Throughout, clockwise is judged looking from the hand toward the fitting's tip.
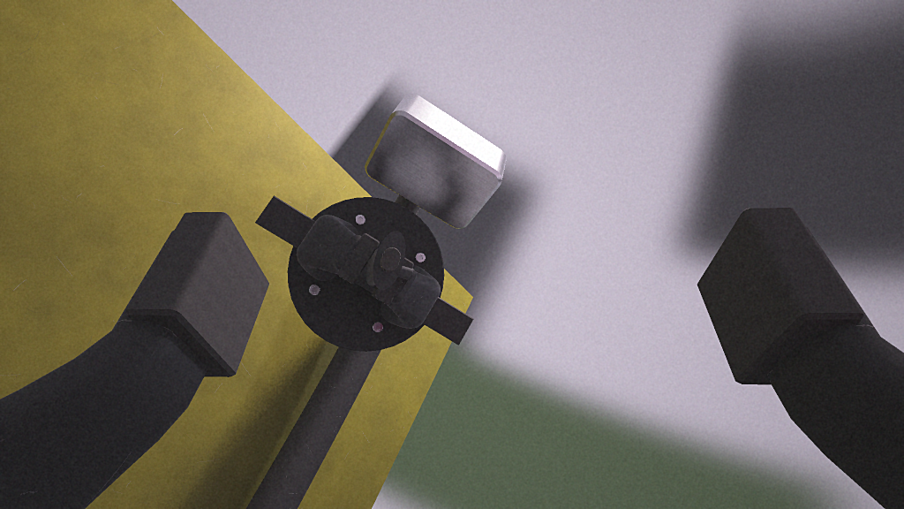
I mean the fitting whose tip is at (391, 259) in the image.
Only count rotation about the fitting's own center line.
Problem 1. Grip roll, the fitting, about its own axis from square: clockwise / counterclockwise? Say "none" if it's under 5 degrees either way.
clockwise
